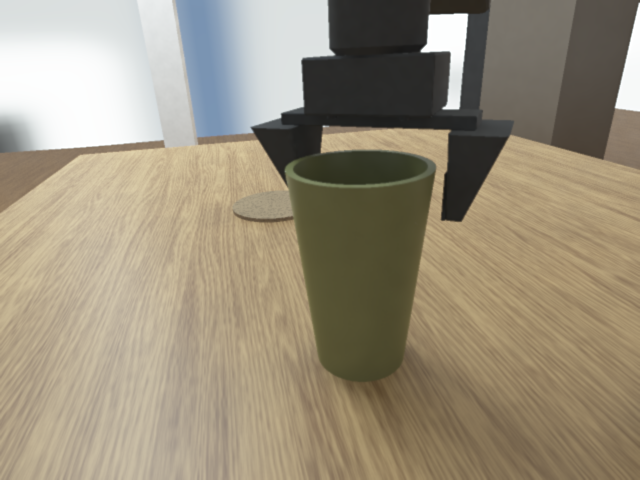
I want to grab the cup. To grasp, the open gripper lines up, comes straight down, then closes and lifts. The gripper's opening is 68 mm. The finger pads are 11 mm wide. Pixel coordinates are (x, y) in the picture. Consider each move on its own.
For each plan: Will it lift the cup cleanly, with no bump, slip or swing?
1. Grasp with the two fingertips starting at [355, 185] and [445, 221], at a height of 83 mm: Yes.
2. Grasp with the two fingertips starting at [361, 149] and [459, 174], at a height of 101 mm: No.
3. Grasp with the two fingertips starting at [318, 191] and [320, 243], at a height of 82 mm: Yes.
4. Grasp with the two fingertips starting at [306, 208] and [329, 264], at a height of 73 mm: Yes.
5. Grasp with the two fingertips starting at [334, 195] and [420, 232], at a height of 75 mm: No.
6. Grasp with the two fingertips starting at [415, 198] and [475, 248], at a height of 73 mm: No.
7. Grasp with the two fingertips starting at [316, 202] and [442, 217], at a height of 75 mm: Yes.
